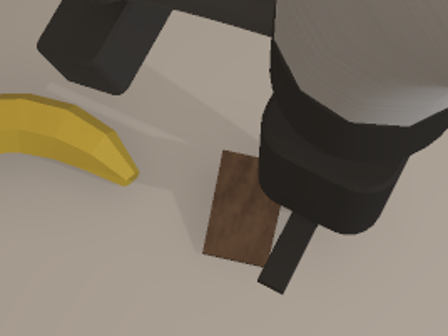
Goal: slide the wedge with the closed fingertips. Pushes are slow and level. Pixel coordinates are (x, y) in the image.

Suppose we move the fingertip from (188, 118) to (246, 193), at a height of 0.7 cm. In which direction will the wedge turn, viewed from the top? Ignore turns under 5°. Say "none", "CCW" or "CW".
CW
